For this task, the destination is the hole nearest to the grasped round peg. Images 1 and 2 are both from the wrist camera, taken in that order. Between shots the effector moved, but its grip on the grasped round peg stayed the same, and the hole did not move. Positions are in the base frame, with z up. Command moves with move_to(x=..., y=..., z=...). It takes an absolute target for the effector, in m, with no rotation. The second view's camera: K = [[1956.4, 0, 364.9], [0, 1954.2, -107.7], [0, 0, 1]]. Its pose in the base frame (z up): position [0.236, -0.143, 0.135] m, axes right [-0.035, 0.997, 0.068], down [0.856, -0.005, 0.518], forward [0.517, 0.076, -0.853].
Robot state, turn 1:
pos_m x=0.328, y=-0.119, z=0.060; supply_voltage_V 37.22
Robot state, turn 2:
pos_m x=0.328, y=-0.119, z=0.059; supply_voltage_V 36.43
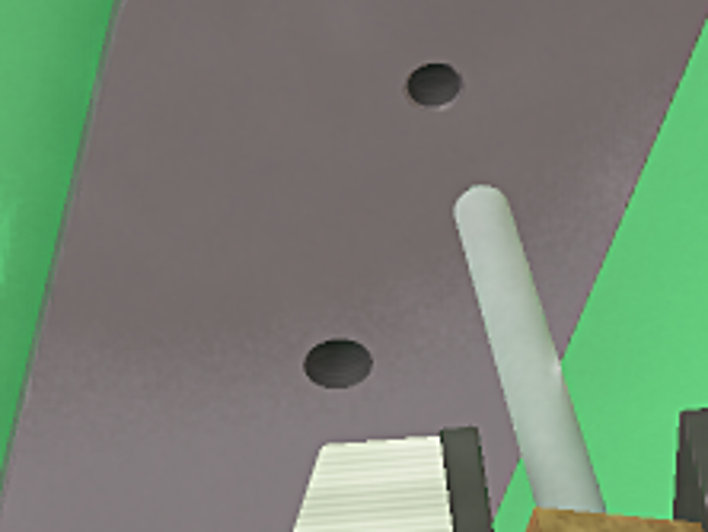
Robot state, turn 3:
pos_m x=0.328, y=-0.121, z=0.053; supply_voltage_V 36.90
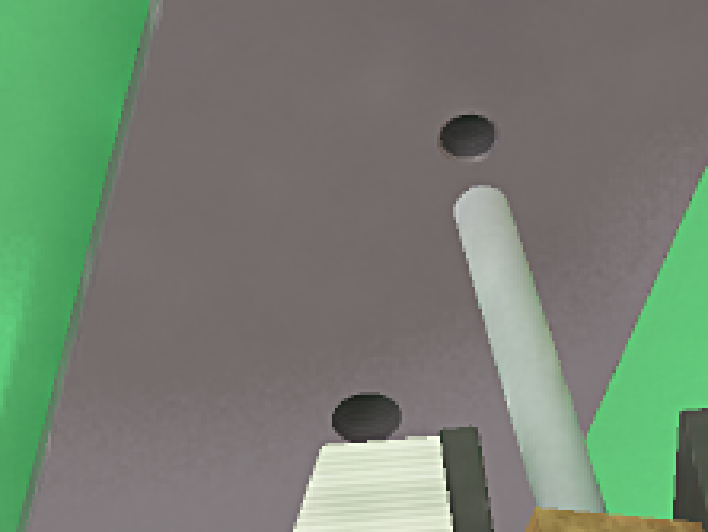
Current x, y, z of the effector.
x=0.328, y=-0.121, z=0.053

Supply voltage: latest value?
36.90 V

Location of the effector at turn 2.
x=0.328, y=-0.119, z=0.059

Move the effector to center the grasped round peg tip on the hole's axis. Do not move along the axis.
move_to(x=0.329, y=-0.121, z=0.053)
